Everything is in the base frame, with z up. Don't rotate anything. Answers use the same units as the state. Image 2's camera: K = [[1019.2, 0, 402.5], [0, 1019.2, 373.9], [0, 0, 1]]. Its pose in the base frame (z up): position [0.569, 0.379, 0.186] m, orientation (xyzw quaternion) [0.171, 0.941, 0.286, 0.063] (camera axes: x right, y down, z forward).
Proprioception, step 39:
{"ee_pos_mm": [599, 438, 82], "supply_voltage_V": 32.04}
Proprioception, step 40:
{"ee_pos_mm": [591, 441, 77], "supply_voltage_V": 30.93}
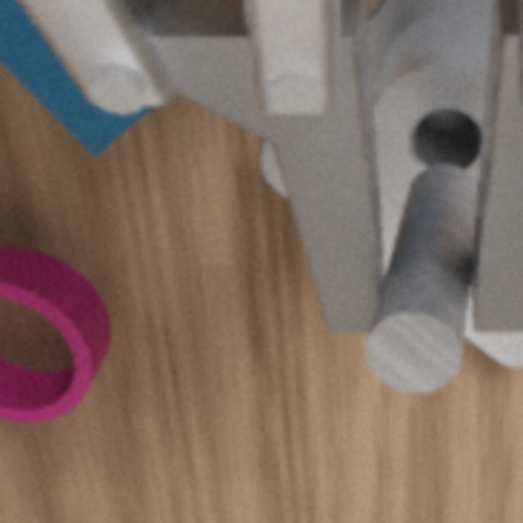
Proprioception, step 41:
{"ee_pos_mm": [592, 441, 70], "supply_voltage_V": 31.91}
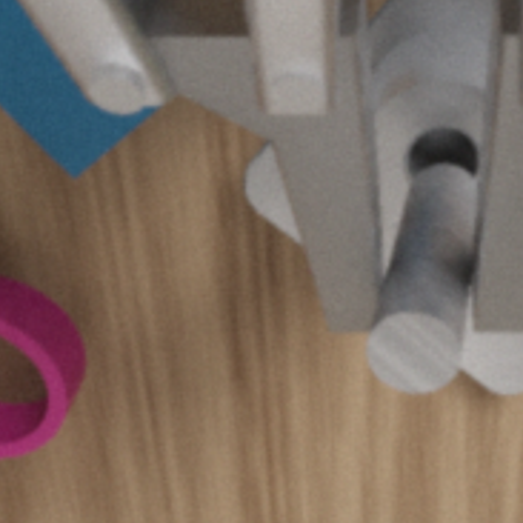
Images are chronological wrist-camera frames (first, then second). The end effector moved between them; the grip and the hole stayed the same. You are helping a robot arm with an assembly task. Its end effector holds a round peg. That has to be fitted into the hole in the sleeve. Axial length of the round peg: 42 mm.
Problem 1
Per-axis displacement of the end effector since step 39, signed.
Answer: [-7, 3, -12]

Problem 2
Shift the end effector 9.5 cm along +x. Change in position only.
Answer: [95, 0, 0]
